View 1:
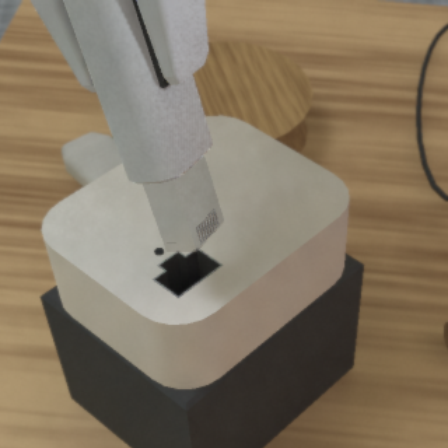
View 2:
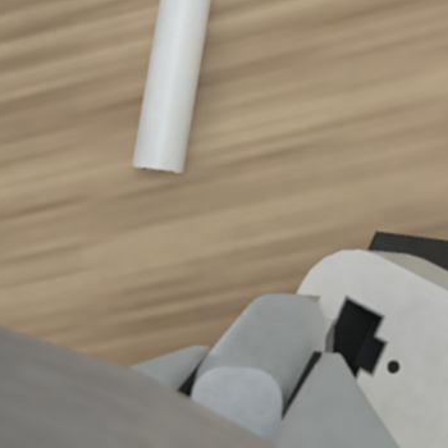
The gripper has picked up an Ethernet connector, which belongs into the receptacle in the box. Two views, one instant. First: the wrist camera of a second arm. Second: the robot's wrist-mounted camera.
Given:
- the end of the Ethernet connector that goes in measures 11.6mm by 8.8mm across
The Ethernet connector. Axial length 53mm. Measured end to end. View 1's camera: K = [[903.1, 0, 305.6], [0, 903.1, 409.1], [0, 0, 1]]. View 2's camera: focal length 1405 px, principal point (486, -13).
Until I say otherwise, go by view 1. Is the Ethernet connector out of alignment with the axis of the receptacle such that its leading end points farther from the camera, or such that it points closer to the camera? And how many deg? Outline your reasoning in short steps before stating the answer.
If it were straight, the Ethernet connector would be seen about 47° from end-on
It's seen about 66° from end-on
Its tail end leans 66 - 47 = 19° farther from the camera, so its leading end points closer to the camera
=> Closer, 19 degrees
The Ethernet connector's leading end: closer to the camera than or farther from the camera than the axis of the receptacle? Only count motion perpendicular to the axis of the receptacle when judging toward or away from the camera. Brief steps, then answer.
View 1: leading end at (196, 237), receptacle at (188, 272)
View 2: leading end at (297, 333), receptacle at (349, 342)
Let g be the gap along the axis, d the offset away from view 1's camera, and s the offset to the right in view 1
s ≈ 2.3 mm
In view 1 it looks 6.4 mm out along the axis: 0.71 g + 0.7 d - 0.01 s = 6.4
In view 2 it looks -1.8 mm across the axis (down is positive): 0.93 d + 0.36 s = -1.8
Solving: g = 11.8 mm, d = -2.8 mm
=> Closer
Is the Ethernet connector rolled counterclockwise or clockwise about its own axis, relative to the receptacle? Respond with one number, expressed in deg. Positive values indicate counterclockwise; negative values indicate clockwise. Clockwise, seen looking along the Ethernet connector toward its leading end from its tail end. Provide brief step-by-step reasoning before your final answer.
Across its leading end, its midline runs from (176, 237) to (216, 237)
Matched to the receptacle, that would run from (181, 233) to (211, 241)
So it's rolled about 20° counterclockwise
=> 20
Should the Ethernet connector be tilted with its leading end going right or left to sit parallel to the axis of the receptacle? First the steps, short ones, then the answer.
Leading end at (196, 237)
30 mm back along its center line: (144, 79)
If it were straight, that would be at (182, 99)
The difference has a component of 36.2 px left
At about 6.07 px/mm, that's 36.2 / 6.07 = 6.0 mm
Its tail end leans asin(6.0 / 30) = 12° that way, so its leading end points right
=> Left
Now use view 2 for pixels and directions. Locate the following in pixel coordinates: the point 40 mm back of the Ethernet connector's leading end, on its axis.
(253, 405)
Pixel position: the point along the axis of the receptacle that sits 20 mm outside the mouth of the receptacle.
(292, 345)
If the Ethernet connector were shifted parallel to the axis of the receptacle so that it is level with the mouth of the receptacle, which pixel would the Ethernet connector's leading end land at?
(330, 331)
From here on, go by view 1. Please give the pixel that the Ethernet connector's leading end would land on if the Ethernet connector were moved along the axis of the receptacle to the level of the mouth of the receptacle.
(200, 281)
